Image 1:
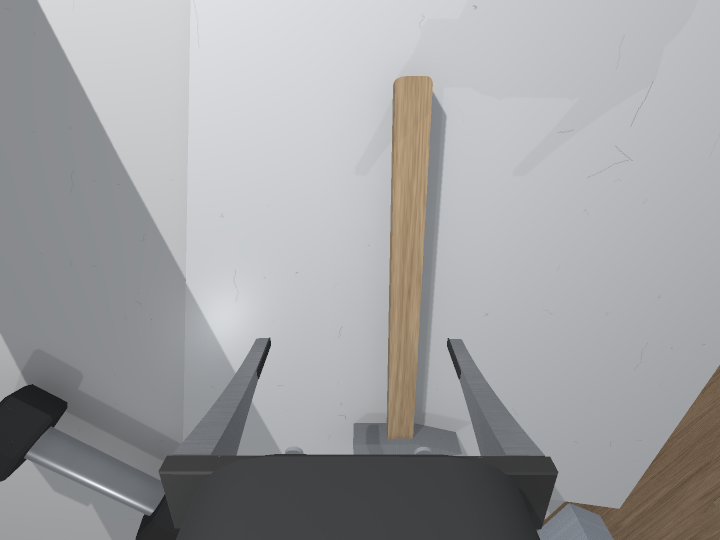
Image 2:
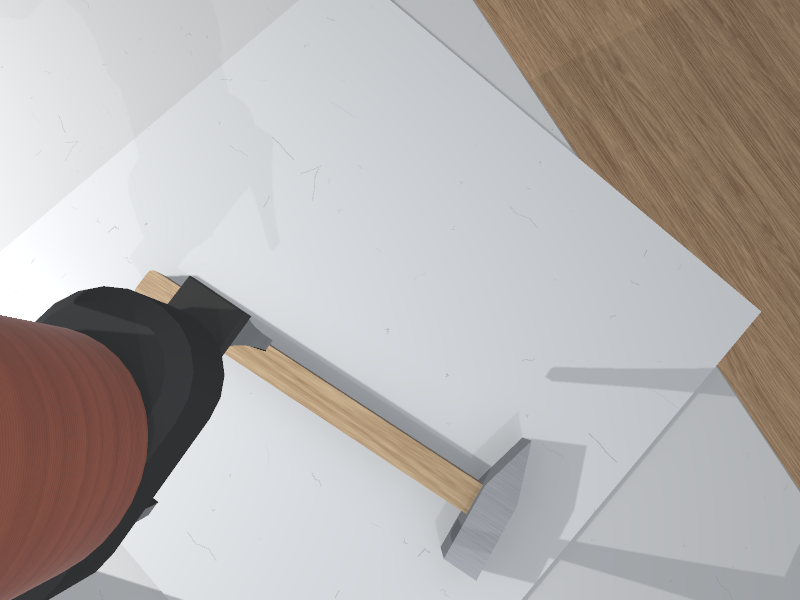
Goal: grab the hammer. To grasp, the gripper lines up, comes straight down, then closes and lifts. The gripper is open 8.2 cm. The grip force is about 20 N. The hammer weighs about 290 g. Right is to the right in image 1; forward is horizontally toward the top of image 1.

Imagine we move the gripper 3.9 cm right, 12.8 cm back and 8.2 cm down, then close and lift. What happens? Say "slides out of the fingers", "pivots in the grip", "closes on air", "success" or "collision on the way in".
success

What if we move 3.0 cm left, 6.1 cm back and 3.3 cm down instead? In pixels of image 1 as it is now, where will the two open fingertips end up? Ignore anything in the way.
(241, 395) and (377, 396)

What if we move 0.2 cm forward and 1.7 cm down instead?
(277, 318) and (440, 318)

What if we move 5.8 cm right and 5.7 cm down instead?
(387, 287) and (524, 287)

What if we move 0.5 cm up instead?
(268, 347) and (449, 347)

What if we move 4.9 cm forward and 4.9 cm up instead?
(221, 296) and (495, 296)

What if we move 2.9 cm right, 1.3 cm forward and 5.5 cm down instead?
(338, 267) and (479, 268)

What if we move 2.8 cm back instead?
(276, 389) and (441, 389)

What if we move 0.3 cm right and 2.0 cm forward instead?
(272, 303) and (456, 304)
